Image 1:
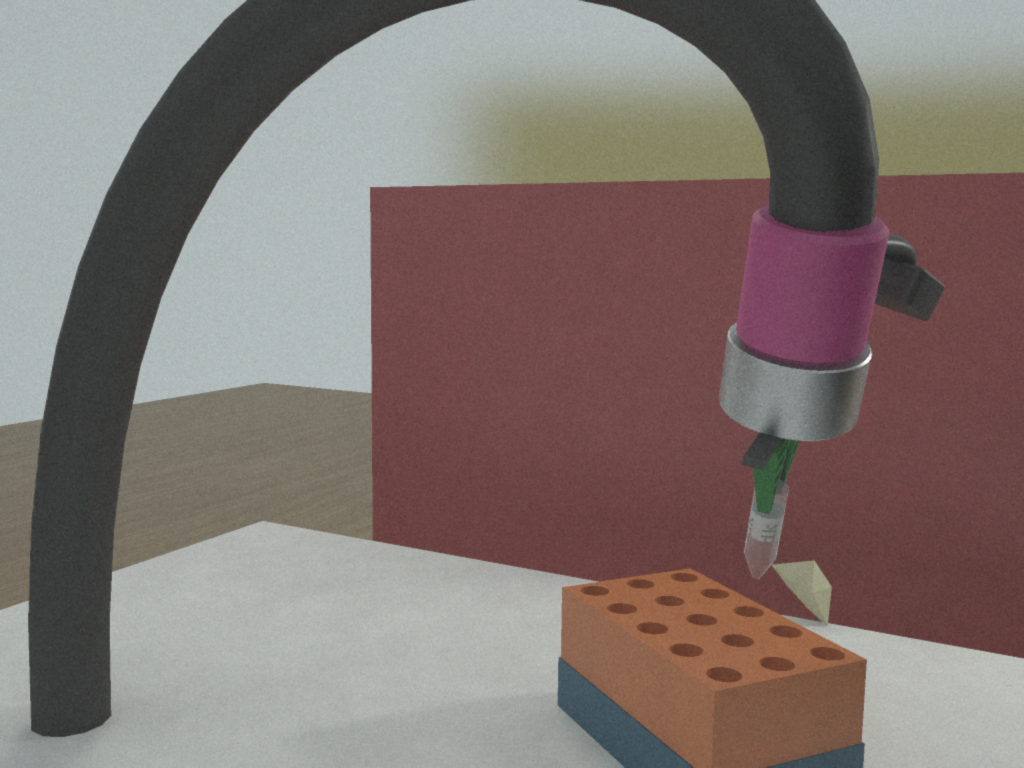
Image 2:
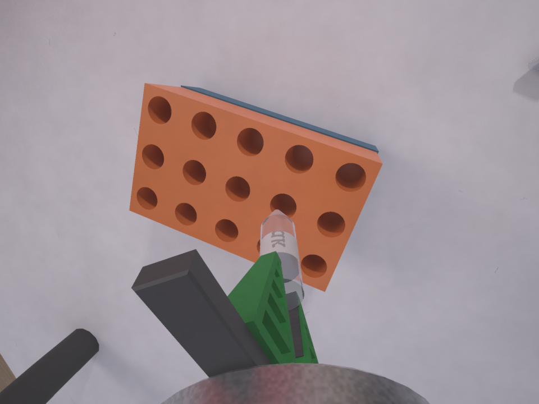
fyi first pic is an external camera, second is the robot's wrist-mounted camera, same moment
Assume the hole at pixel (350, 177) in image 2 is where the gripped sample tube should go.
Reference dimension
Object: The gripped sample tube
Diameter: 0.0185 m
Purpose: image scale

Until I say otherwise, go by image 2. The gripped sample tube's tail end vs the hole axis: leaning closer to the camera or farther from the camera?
Farther

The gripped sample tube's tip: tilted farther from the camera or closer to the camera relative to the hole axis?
Closer

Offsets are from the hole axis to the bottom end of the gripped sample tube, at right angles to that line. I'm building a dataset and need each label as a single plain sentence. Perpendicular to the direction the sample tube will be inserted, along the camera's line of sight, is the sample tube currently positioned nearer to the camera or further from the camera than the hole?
It is positioned further from the camera.

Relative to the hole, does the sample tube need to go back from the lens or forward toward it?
Forward toward the lens, 27.3 mm.
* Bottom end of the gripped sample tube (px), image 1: (756, 576)
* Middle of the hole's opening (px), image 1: (827, 653)
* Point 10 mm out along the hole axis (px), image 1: (828, 637)
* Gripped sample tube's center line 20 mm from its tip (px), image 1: (760, 549)
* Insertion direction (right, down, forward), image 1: [-0.01, 0.99, 0.14]
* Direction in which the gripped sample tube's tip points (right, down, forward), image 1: [-0.03, 0.89, 0.45]
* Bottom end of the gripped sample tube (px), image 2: (276, 212)
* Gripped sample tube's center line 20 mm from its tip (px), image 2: (278, 232)
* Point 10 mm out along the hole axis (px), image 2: (350, 181)
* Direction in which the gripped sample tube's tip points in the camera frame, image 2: [-0.01, -0.49, 0.87]
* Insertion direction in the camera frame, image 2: [0.26, -0.30, 0.92]
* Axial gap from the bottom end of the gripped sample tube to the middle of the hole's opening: 38.6 mm
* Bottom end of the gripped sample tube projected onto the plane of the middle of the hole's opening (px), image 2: (289, 194)
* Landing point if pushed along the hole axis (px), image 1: (753, 639)

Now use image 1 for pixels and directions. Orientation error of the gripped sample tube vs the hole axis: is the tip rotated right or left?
Left

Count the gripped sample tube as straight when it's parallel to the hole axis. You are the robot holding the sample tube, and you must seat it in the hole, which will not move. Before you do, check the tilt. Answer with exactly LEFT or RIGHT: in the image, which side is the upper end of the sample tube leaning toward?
RIGHT
